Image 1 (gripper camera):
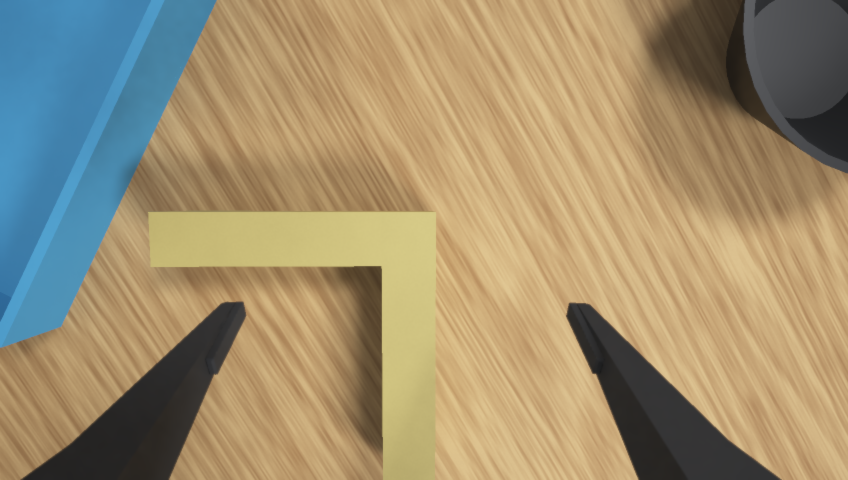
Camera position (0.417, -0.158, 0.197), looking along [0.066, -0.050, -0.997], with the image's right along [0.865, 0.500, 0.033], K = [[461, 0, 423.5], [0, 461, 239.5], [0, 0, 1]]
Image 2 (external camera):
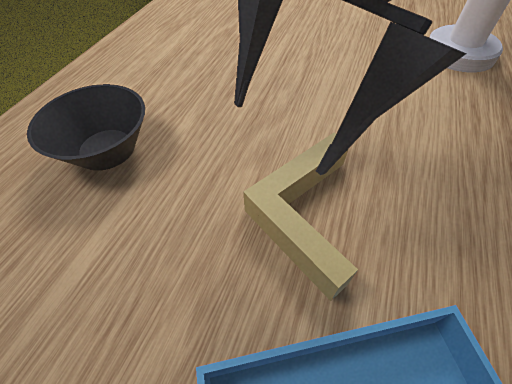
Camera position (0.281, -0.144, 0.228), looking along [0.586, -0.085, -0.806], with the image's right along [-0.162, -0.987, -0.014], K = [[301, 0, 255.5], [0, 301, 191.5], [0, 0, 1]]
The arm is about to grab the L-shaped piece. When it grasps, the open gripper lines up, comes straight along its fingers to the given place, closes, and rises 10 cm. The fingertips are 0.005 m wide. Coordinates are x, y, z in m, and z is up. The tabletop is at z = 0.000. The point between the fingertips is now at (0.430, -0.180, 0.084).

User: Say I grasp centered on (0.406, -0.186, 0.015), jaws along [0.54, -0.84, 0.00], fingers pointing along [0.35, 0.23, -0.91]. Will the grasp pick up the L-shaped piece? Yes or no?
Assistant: Yes
